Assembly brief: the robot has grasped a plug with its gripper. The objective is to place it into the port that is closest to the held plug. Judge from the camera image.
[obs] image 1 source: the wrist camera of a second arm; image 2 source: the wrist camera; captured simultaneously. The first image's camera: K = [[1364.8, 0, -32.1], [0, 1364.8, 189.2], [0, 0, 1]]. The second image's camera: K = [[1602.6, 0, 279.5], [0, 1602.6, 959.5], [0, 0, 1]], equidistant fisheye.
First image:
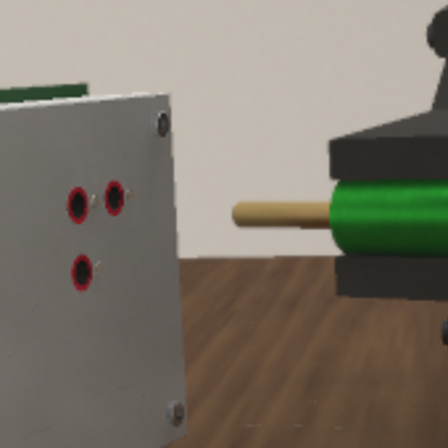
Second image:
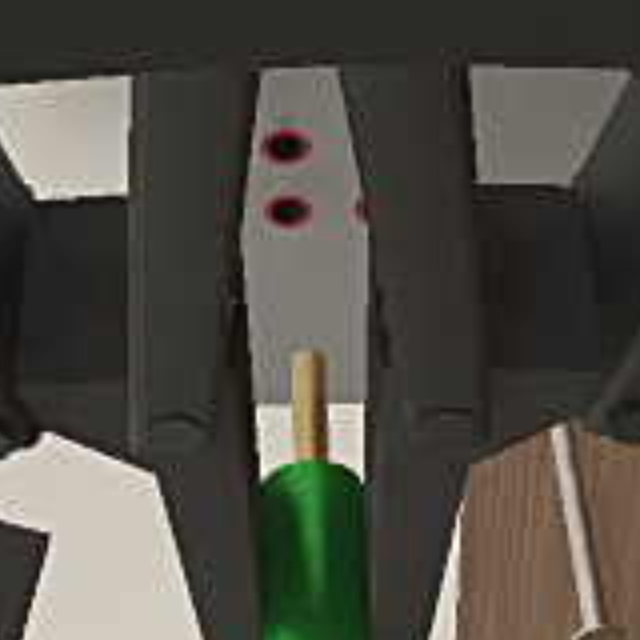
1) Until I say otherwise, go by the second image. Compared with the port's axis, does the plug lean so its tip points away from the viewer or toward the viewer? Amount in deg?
toward, 3 degrees

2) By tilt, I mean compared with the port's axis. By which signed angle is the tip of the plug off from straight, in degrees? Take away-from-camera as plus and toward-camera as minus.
-3°

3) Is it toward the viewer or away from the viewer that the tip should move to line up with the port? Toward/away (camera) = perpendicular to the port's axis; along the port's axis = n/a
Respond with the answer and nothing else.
away

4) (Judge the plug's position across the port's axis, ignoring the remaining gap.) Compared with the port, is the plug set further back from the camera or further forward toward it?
Further forward

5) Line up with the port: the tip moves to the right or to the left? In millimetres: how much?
left, 1.6 mm
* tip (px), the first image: [236, 214]
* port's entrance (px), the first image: [78, 205]
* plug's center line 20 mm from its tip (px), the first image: [359, 215]
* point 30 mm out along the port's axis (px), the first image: [244, 206]
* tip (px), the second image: [308, 356]
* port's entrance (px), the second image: [288, 211]
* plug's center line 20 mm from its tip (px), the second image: [313, 503]
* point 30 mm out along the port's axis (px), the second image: [295, 393]
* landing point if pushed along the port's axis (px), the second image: [300, 194]
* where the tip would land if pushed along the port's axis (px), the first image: [88, 213]
